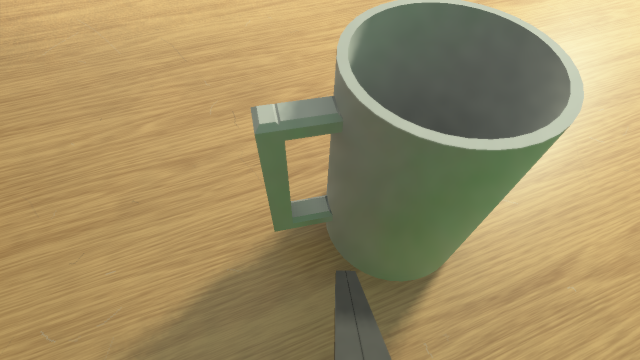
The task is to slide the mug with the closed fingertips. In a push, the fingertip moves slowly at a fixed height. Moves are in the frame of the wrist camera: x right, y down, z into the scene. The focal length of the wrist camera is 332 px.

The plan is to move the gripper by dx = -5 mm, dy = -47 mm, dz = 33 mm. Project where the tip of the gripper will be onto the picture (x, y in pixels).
[328, 150]

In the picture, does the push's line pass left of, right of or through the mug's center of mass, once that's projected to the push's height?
Left of it

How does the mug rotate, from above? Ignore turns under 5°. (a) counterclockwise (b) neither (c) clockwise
c

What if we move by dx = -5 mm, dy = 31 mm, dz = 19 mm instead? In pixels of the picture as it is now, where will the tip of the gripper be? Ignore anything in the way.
[329, 340]

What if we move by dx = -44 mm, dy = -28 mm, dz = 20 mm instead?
[234, 194]

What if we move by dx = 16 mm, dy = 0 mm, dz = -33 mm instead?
[417, 316]

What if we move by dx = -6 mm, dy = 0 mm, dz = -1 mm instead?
[326, 278]
